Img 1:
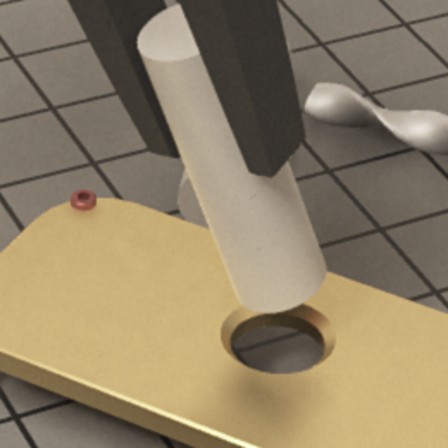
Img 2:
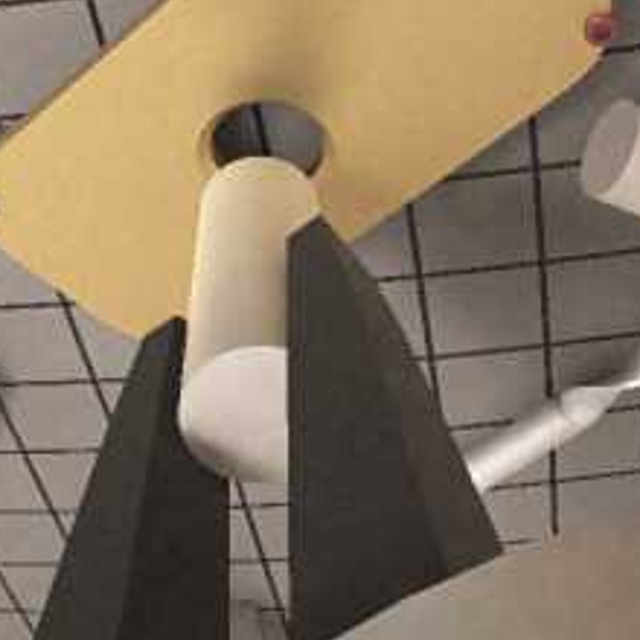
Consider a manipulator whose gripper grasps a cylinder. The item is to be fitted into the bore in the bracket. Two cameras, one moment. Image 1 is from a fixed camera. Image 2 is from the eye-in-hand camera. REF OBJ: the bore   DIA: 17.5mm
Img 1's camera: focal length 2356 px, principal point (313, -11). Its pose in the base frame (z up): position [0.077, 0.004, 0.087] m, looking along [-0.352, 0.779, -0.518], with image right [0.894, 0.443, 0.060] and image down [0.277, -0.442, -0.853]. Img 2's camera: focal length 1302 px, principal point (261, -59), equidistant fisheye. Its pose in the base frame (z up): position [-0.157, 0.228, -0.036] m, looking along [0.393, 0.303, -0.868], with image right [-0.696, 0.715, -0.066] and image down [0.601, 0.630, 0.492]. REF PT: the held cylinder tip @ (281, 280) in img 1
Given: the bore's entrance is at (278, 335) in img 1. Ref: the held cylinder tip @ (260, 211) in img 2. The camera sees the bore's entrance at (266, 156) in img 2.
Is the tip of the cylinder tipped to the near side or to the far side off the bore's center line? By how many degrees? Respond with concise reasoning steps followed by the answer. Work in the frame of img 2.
Tip at (260, 211)
50 mm back along its center line: (260, 386)
If it were straight, that would be at (231, 493)
The difference has a component of 90.1 px to the near side
At about 5.46 px/mm, that's 90.1 / 5.46 = 16.5 mm
Its tail end leans asin(16.5 / 50) = 19° that way, so its tip points to the far side
Final answer: 19° to the far side

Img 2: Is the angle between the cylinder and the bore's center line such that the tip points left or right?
left

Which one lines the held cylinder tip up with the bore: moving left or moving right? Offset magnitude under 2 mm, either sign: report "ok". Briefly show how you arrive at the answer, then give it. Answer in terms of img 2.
Tip at (260, 211), bore at (266, 156)
Gap along the axis ≈ 12.9 mm
Pushed straight in, it lands at (265, 155)
Its miss has a component of 0.6 px left
Scale that way ≈ 6.63 px/mm
Offset = 0.6 / 6.63 = 0.1 mm
Final answer: ok
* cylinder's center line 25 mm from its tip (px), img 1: (240, 173)
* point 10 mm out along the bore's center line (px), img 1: (281, 292)
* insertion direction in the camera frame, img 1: [-0.06, 0.85, 0.52]
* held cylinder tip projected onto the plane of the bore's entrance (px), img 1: (277, 336)

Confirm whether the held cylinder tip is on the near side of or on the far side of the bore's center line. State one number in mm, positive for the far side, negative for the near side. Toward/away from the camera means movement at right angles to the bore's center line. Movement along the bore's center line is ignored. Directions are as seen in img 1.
-0.1
